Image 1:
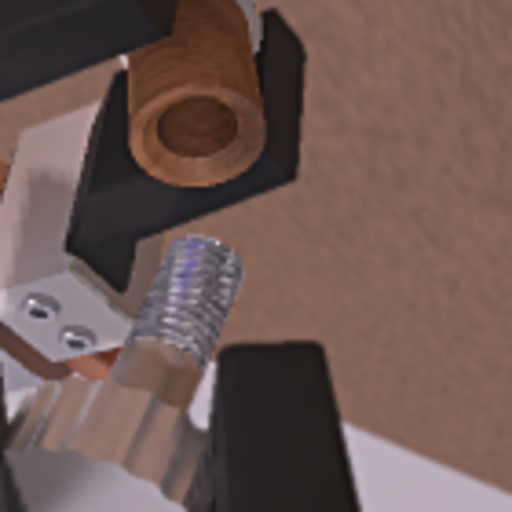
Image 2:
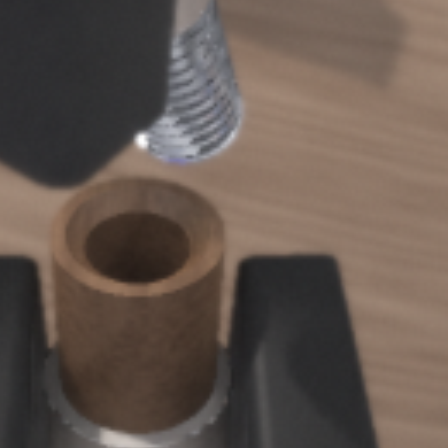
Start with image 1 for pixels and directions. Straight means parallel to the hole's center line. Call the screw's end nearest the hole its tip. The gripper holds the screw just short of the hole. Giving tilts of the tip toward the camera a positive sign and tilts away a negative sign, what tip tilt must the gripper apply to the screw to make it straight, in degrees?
+3°
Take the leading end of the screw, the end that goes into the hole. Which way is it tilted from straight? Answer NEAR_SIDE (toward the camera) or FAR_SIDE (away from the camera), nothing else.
FAR_SIDE
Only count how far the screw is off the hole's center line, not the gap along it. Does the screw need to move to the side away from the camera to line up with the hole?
No
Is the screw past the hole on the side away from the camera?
Yes
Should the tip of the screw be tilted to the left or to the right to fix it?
The tip should be tilted to the left.
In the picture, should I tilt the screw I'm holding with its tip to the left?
Yes
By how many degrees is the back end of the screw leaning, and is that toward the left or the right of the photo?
21°, toward the left.
